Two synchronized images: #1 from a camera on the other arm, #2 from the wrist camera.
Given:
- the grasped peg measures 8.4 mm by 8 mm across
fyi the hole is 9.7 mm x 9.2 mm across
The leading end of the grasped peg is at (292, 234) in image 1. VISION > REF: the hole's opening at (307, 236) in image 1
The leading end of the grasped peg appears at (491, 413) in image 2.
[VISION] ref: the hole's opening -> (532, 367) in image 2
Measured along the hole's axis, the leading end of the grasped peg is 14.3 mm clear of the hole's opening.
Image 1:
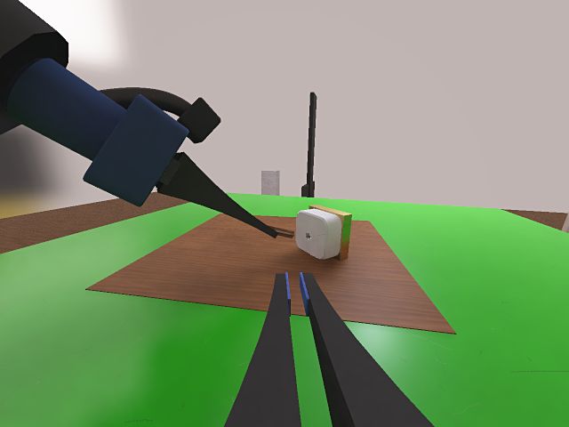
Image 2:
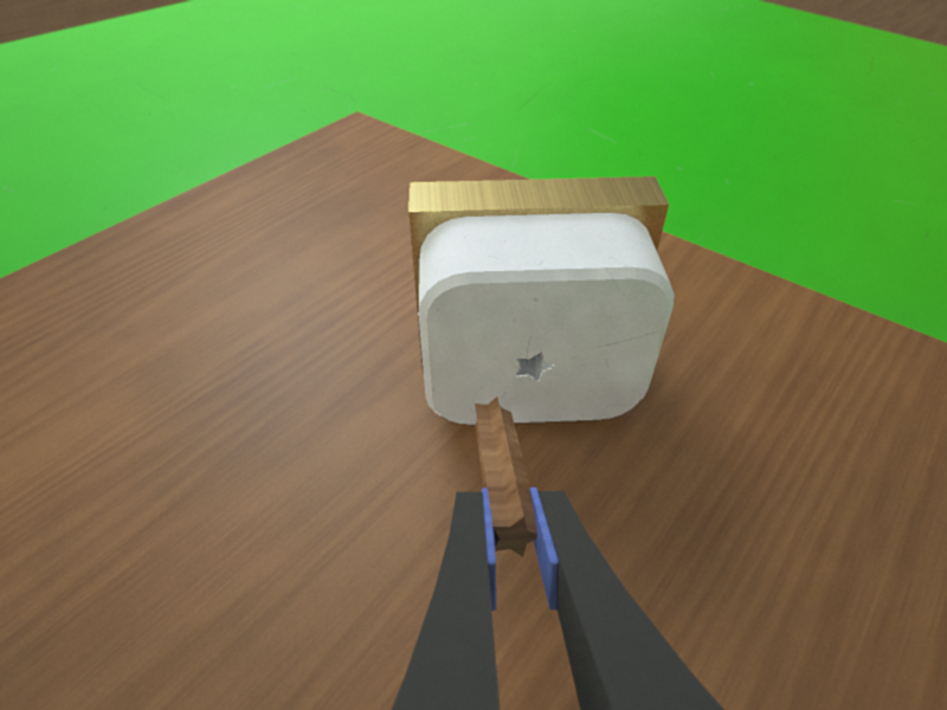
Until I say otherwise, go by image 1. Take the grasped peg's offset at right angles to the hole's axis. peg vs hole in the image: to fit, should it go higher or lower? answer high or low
low
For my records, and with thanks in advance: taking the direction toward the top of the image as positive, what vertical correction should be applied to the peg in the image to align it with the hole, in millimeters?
-5.5 mm
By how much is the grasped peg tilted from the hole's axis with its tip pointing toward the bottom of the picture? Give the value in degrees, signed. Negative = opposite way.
18.1
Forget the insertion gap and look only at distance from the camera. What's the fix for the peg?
Move it toward the camera.
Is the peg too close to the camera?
No.
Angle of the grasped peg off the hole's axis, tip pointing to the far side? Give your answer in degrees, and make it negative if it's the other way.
10.0
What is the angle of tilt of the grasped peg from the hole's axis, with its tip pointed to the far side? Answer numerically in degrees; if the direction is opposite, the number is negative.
10.0
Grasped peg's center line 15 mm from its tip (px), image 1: (282, 232)
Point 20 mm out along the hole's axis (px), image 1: (293, 239)
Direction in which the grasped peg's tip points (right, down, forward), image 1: [0.78, 0.20, 0.59]
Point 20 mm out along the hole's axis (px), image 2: (543, 435)
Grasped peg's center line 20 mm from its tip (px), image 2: (501, 466)
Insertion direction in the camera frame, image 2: [-0.04, -0.71, 0.70]
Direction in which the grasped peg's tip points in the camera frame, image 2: [-0.07, -0.42, 0.91]
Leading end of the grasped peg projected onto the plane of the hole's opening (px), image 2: (487, 365)
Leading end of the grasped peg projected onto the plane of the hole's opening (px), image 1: (302, 232)
